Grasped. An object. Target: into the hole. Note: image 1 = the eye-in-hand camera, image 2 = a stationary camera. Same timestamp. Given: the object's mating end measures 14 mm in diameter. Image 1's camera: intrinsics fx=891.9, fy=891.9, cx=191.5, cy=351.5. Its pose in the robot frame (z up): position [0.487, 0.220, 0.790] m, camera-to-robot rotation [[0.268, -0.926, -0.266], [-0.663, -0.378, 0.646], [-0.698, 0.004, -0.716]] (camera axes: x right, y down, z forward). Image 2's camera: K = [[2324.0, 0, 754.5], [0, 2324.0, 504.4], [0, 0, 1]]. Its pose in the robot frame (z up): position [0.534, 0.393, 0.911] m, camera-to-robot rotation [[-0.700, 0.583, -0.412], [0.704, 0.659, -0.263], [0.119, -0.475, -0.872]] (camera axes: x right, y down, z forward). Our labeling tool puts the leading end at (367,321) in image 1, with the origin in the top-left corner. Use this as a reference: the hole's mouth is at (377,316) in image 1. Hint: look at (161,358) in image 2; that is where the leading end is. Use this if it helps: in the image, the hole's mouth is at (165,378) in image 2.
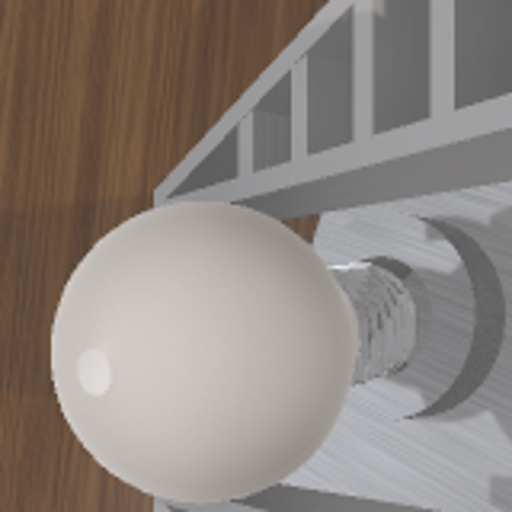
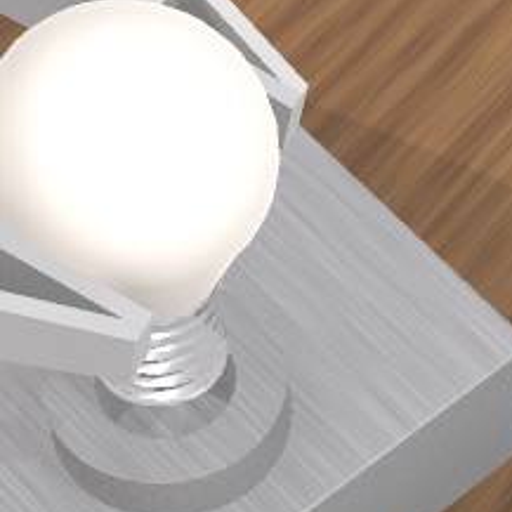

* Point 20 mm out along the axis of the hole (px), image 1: (273,312)
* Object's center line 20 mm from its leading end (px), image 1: (269,339)
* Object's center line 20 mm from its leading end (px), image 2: (141,227)
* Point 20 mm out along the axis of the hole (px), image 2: (144,272)
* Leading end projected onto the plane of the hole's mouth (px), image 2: (164,372)
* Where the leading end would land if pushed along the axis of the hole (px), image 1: (380,322)

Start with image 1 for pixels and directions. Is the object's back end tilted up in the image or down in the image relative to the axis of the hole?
Down

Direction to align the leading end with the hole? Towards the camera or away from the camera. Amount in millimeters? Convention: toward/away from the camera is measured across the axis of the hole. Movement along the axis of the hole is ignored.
0 mm

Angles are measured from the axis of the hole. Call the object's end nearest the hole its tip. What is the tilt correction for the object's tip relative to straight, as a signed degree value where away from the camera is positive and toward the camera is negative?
-4°

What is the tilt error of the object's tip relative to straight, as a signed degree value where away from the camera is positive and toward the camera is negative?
+4°
